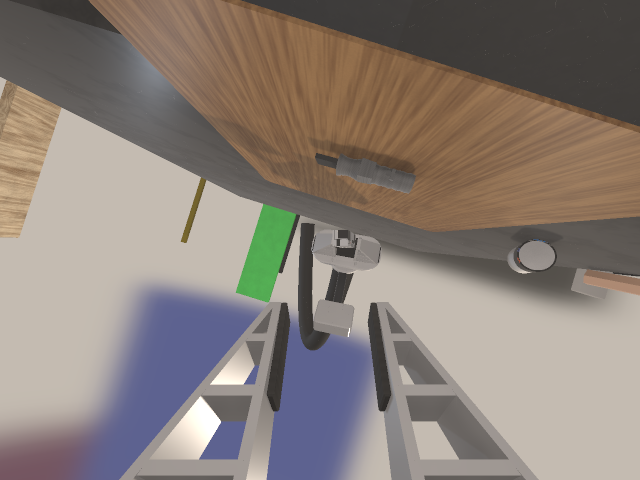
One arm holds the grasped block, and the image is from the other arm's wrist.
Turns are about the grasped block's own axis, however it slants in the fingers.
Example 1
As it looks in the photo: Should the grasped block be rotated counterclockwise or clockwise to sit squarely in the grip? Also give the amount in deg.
clockwise, 10 degrees

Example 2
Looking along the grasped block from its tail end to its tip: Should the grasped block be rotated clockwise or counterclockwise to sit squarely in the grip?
counterclockwise
